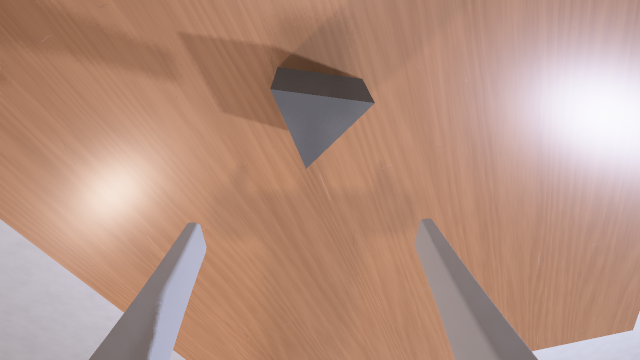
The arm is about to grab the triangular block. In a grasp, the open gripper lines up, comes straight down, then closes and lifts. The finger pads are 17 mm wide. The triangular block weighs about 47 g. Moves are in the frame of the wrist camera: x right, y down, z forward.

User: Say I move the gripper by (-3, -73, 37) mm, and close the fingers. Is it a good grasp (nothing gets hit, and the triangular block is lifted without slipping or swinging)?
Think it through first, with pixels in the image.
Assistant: Open fingertips: (224, 87) and (391, 87)
Their height above the table: 29 mm
Way in: clear.
The fingers overlap it by 15 mm from their tips.
Width at the pads: 53 mm
Once gripped, the pads press on it head-on.
Weight: about 47 g
Center of mass: (316, 107), 13 mm horizontally from the middle of where it's gripped
The pads can hold that.
Answer: Yes
